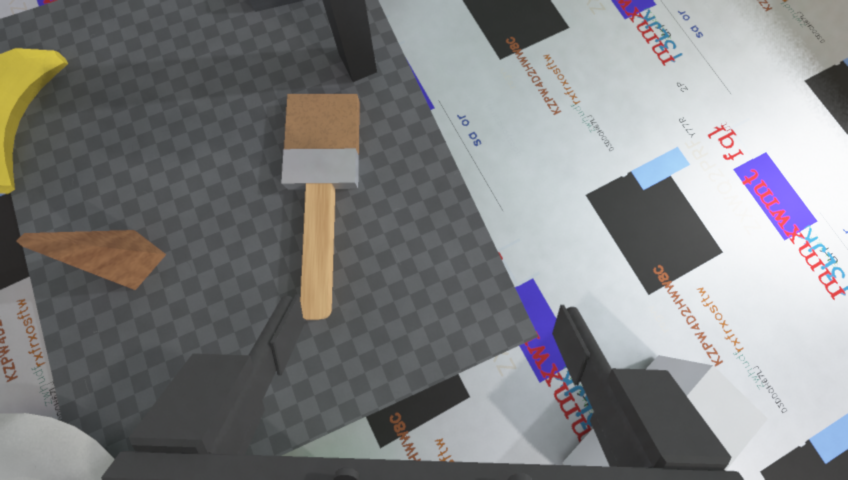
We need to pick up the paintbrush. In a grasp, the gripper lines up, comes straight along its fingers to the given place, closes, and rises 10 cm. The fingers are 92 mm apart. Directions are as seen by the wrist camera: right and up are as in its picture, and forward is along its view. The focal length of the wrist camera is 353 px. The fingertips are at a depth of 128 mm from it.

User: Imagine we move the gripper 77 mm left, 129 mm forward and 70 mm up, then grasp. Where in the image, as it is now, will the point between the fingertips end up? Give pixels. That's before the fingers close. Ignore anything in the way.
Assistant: [321, 181]

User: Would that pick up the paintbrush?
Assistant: Yes

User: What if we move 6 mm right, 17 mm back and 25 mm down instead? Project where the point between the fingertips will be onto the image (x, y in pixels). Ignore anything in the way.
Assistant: [450, 406]

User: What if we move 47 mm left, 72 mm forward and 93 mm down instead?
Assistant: [343, 452]
